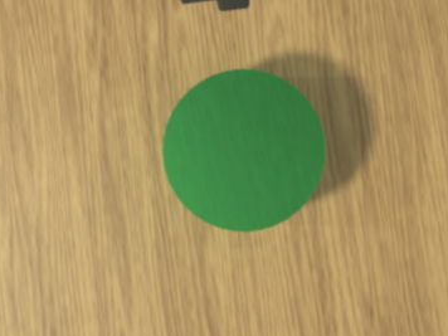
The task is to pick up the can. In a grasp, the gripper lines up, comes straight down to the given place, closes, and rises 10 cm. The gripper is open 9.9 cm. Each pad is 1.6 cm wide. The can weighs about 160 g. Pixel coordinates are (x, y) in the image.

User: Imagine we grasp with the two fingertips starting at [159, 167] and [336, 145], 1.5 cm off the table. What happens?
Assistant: It's held firmly, and lifts cleanly.
